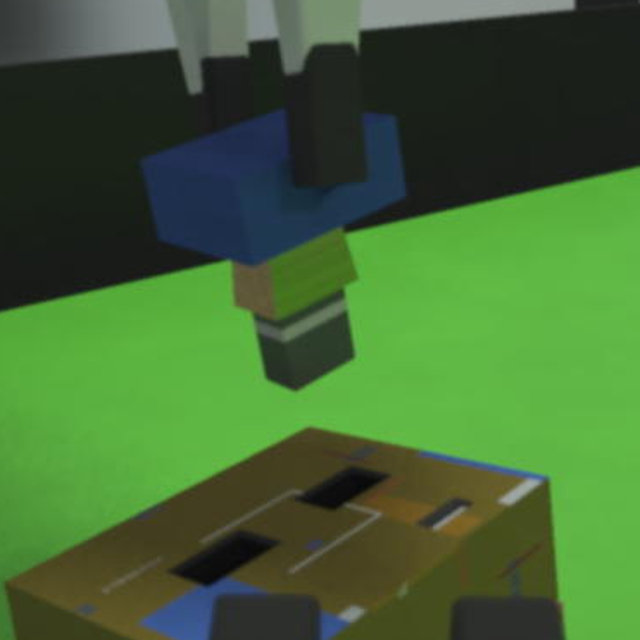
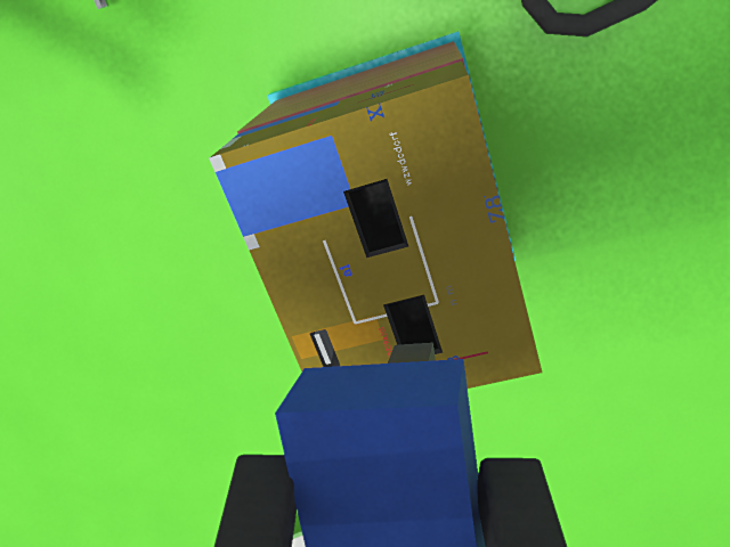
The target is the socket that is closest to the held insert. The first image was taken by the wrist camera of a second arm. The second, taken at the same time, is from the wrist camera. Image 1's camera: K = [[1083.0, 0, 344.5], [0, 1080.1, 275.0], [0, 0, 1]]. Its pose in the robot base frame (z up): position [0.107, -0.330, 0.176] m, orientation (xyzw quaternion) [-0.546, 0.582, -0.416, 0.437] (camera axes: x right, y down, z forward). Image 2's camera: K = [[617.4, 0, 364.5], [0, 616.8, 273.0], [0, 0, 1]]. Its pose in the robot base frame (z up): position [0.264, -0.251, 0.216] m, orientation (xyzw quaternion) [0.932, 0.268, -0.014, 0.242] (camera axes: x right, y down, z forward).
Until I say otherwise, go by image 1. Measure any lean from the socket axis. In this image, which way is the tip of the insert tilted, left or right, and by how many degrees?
Right, 3 degrees
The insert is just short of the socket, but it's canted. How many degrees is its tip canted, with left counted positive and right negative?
-3°
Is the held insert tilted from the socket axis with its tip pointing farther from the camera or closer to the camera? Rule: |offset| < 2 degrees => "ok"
farther
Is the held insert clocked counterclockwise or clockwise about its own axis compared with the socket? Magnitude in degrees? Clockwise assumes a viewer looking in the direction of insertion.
8 degrees clockwise
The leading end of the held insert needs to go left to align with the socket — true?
no
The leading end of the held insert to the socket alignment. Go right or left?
right
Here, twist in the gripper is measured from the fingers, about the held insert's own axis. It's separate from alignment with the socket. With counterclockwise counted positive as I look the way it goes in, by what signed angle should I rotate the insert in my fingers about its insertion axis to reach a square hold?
-10°
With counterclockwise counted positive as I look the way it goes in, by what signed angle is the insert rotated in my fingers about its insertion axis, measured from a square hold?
10°
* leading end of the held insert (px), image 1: (311, 369)
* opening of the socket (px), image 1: (342, 487)
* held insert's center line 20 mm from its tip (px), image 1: (293, 273)
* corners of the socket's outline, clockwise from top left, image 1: (297, 498), (351, 467), (386, 475), (333, 508)
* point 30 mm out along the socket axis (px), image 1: (324, 340)
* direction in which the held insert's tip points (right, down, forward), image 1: [0.15, 0.91, 0.38]
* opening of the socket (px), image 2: (413, 329)
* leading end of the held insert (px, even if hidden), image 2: (418, 374)
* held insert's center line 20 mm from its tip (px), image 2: (405, 422)
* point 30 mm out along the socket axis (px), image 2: (411, 399)
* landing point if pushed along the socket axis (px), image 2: (419, 319)
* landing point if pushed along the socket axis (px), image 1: (326, 489)
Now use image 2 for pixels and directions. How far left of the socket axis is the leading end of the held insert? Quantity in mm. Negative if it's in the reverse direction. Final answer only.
-1.5
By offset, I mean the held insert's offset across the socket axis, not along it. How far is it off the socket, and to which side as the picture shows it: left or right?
1.5 mm to the right
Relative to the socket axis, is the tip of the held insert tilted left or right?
right
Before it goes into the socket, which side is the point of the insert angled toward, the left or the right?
It's angled toward the right.
